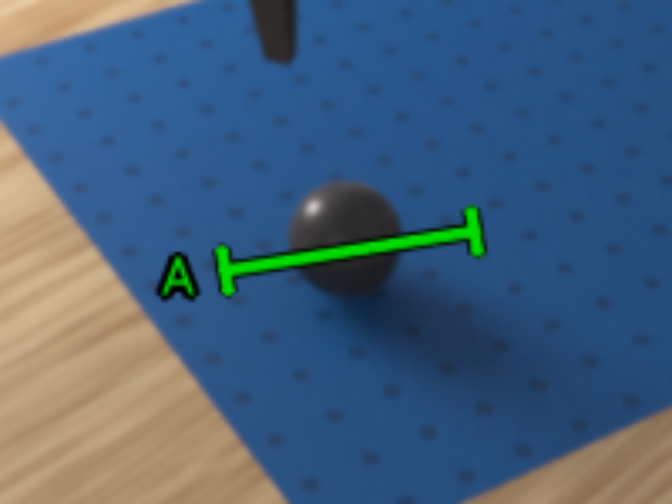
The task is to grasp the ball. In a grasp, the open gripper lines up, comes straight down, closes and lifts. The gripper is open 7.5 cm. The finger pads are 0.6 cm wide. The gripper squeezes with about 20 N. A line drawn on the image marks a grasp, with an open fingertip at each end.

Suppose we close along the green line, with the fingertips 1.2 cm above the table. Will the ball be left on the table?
No
